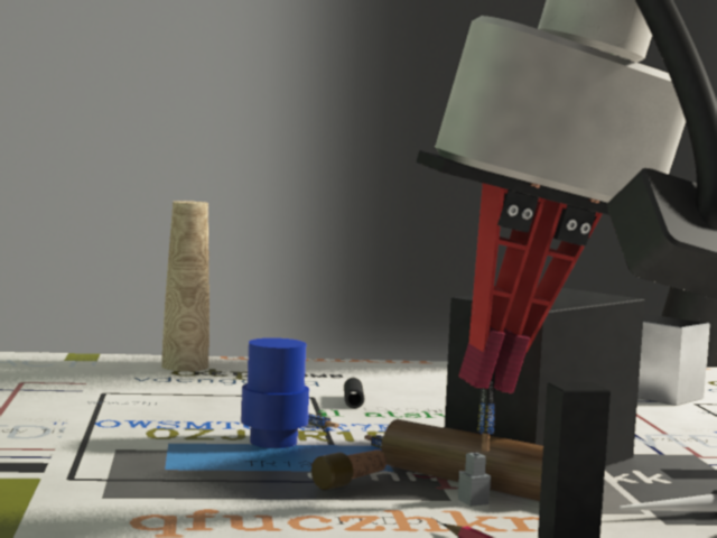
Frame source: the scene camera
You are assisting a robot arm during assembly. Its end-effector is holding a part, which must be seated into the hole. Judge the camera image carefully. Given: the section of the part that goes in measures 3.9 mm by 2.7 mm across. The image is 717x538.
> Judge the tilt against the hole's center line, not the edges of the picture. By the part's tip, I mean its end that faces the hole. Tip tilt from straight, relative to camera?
10° toward the camera.
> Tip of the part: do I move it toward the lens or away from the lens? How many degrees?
Away from the lens, 10°
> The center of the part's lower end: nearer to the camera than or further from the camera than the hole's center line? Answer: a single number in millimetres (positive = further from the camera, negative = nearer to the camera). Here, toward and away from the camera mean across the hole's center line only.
-2.9
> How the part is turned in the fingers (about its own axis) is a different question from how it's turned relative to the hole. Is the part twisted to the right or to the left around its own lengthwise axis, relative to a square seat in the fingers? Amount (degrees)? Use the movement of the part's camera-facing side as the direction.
Unclear from this view: probably between 17 deg left and 46 deg right. A closer look or another angle would help.
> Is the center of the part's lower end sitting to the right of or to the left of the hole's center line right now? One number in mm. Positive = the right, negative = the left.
4.2
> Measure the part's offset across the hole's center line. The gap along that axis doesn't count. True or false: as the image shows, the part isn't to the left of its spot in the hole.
True
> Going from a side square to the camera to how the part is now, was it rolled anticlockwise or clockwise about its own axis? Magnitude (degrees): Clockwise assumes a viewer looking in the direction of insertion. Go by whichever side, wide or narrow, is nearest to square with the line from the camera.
Hard to tell from this view: probably between 4 deg anticlockwise and 68 deg anticlockwise. I'd look again from closer, or from another side.
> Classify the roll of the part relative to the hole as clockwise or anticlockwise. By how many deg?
Hard to tell from this view: somewhere between 14 deg clockwise and 50 deg anticlockwise. I'd look again from closer, or from another side.
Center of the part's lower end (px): (485, 450)
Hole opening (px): (476, 454)
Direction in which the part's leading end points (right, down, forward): [-0.05, 1.00, -0.07]
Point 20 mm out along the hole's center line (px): (478, 413)
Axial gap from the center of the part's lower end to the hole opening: 2.9 mm
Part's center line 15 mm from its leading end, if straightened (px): (487, 419)
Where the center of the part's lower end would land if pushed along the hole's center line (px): (484, 456)
